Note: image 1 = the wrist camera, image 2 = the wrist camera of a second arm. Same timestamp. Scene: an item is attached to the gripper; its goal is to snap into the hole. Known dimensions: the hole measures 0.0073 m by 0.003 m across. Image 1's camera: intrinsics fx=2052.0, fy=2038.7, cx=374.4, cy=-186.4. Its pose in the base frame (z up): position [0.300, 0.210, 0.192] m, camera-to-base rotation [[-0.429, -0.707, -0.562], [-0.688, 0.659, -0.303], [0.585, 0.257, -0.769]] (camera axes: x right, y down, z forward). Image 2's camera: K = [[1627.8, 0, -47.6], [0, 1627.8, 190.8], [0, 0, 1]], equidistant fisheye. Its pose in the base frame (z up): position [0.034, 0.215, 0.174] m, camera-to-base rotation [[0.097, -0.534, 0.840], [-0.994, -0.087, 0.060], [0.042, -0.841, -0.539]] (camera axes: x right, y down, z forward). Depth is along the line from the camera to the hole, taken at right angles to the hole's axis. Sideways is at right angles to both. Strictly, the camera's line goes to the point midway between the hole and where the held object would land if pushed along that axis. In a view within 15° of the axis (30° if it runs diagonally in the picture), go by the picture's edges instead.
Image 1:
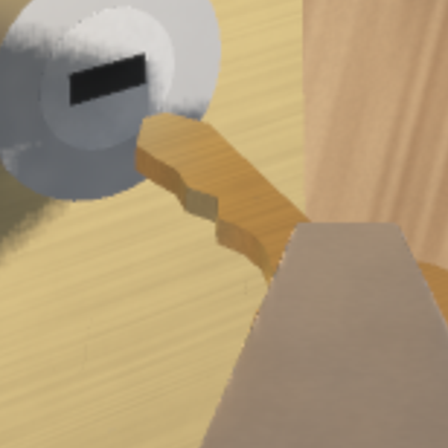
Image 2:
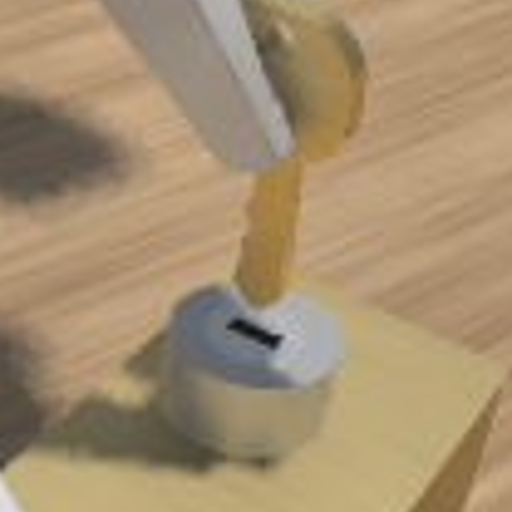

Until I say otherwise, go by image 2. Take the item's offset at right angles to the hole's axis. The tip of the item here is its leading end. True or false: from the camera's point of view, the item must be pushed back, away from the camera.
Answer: True
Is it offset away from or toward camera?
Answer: Toward
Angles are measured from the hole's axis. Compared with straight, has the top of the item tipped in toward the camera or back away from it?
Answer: It has tipped 8 degrees in toward the camera.
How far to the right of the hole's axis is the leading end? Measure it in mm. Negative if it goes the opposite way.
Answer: -0.2
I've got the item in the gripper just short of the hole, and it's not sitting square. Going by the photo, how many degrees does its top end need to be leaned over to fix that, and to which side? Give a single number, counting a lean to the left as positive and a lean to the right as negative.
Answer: -3°
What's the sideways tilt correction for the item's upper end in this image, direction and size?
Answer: Right, 3°
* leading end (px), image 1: (153, 127)
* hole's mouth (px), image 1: (108, 78)
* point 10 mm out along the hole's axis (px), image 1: (169, 123)
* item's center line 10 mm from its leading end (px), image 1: (217, 191)
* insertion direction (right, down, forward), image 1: [-0.59, -0.26, 0.77]
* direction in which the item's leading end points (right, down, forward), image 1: [-0.58, -0.39, 0.72]
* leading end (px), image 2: (258, 302)
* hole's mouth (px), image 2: (255, 333)
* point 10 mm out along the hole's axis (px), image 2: (267, 268)
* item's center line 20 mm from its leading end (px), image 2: (271, 173)
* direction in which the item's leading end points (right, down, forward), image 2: [0.05, 0.78, 0.63]
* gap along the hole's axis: 6.3 mm
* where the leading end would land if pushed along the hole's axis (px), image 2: (251, 343)
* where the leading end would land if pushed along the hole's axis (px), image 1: (115, 99)
